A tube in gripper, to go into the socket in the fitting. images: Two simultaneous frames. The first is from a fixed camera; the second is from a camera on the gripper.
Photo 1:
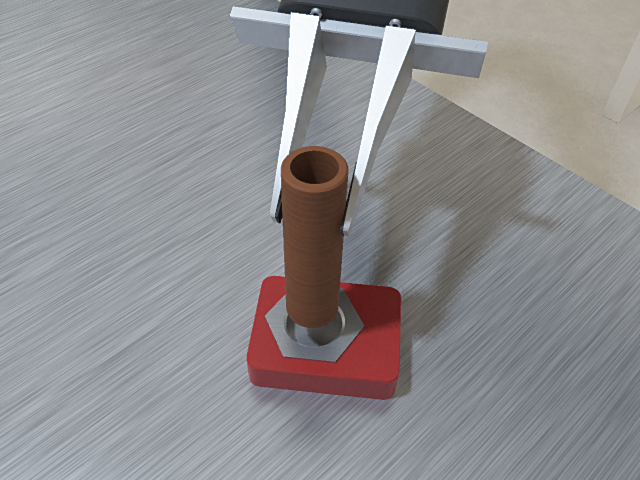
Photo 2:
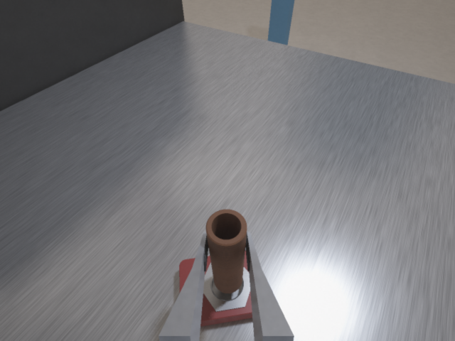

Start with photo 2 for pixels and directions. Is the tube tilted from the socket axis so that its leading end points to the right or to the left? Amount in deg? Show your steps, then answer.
Leading end at (228, 278)
50 mm back along its center line: (227, 254)
If it were straight, that would be at (227, 254)
The difference has a component of 0.0 px to the right
At about 1.35 px/mm, that's 0.0 / 1.35 = 0.0 mm
Its top leans asin(0.0 / 50) = 0° that way
=> 0°
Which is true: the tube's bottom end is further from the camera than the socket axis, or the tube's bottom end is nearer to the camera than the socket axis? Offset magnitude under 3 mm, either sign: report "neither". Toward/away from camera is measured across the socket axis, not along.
neither
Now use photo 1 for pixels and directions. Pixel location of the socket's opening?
(314, 320)
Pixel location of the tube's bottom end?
(312, 305)
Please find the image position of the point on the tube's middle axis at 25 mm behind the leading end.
(312, 274)
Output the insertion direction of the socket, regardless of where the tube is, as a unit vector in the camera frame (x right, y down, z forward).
[-0.02, 0.65, 0.76]
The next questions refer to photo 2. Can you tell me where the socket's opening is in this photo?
(227, 283)
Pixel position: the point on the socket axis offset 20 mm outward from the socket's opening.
(226, 275)
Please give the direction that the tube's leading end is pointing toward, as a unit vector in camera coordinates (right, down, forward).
[0.01, 0.67, 0.75]
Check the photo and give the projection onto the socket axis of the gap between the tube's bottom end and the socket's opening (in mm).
12.9 mm
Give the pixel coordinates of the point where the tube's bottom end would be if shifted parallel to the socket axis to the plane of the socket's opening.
(228, 283)
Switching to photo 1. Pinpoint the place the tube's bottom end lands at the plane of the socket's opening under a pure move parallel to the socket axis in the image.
(312, 320)
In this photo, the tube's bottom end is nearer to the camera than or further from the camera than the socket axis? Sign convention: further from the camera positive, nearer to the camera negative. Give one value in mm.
+0.3
